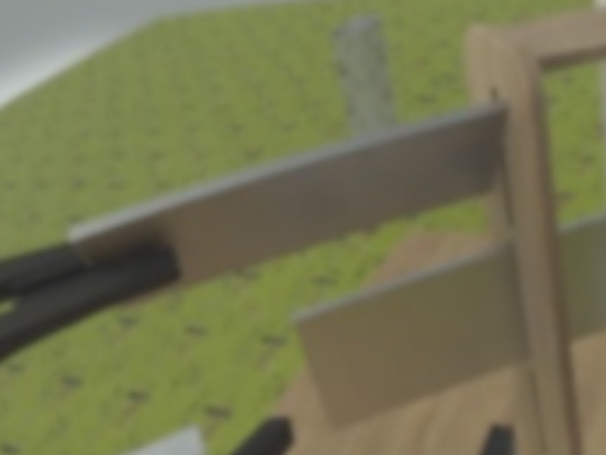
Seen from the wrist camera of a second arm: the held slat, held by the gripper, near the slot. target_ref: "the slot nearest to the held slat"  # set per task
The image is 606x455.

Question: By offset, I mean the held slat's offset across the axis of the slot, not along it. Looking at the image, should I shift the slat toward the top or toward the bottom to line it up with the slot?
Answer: Shift it toward the bottom of the image.
